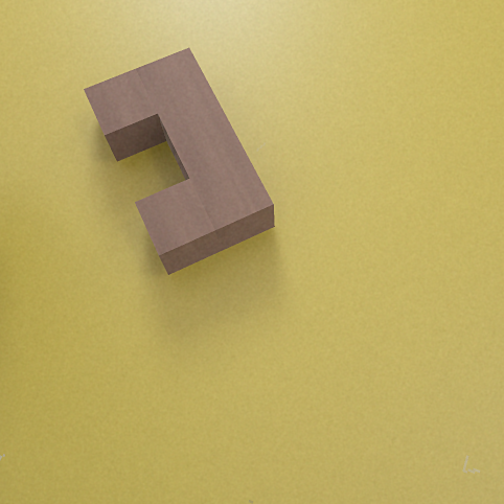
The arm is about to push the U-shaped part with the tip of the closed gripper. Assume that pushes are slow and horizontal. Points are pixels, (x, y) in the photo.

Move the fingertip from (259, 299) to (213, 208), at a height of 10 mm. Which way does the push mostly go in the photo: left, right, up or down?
up

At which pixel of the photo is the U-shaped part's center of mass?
(185, 155)

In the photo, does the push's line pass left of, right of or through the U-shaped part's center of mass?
Through it

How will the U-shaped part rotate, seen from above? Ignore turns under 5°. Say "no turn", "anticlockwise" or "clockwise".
no turn
